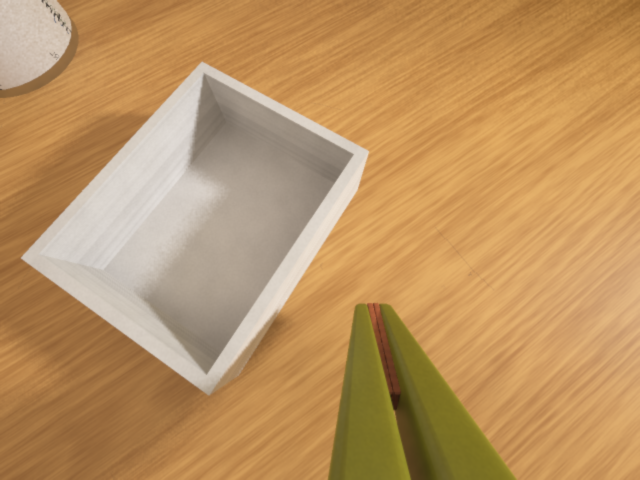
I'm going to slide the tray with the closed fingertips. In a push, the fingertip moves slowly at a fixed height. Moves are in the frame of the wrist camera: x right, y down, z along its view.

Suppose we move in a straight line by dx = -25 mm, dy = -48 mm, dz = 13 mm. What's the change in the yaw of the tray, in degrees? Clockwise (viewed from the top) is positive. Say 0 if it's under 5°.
-21

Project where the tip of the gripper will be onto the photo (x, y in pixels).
(302, 181)

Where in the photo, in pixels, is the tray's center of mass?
(223, 221)
